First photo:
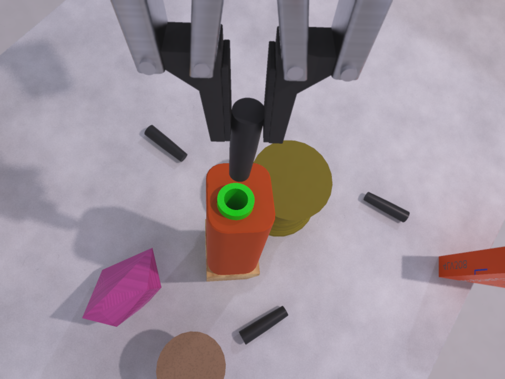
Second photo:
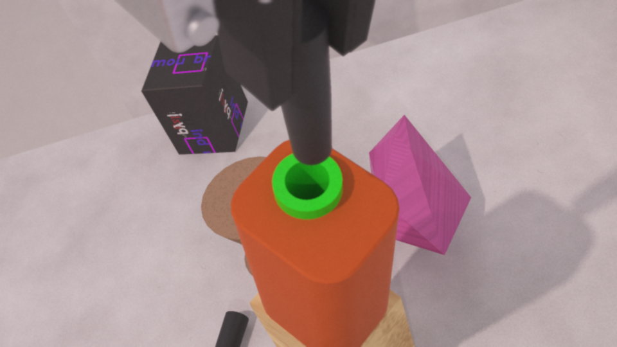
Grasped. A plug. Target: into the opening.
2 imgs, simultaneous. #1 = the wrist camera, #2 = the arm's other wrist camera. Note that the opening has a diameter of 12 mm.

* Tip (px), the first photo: (239, 172)
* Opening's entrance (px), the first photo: (236, 199)
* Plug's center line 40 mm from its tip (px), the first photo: (248, 117)
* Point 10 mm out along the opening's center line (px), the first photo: (237, 189)
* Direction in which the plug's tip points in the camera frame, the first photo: [-0.11, 0.46, 0.88]
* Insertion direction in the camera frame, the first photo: [-0.11, 0.48, 0.87]
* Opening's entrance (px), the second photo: (307, 180)
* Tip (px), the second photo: (312, 148)
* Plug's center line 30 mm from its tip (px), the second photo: (301, 66)
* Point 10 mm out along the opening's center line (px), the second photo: (304, 160)
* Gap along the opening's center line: 20 mm
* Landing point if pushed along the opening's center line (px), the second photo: (316, 188)
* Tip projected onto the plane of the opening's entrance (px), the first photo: (236, 193)
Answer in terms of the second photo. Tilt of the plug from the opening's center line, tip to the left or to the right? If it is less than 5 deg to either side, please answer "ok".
ok
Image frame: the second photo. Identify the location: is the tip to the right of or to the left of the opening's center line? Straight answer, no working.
Right
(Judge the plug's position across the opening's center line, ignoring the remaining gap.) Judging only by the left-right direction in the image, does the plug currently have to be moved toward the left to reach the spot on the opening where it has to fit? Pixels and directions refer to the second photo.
Yes
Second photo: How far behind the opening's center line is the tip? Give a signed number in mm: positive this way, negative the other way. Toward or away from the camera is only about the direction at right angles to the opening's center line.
-3
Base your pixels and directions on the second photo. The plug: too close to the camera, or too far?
Too close
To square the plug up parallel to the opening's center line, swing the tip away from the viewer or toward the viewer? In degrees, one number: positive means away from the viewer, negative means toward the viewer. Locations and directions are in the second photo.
1.1
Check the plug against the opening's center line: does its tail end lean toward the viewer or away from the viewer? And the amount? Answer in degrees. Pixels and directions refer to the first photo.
Toward, 1.4 deg
